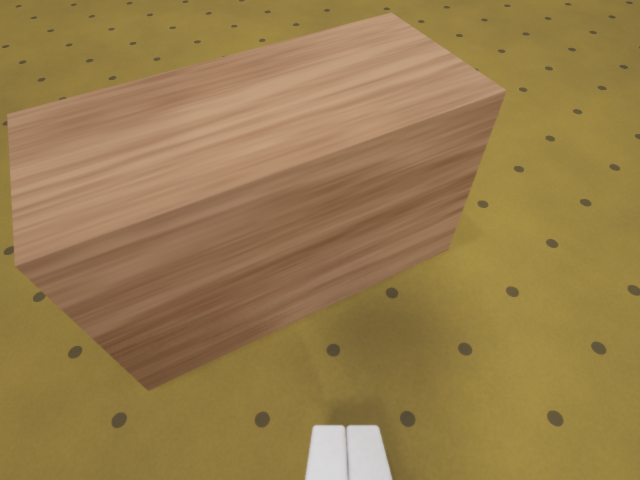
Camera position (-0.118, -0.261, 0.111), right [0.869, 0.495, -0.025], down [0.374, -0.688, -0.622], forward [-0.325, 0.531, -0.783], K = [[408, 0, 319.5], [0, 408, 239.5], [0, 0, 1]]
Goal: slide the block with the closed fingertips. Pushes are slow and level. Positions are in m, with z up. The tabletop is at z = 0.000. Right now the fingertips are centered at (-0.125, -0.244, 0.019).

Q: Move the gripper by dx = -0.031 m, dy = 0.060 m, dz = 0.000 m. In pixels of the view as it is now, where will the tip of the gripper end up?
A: (345, 207)

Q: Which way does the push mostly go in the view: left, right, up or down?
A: up

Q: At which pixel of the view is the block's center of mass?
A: (273, 196)

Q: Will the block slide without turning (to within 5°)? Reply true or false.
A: false
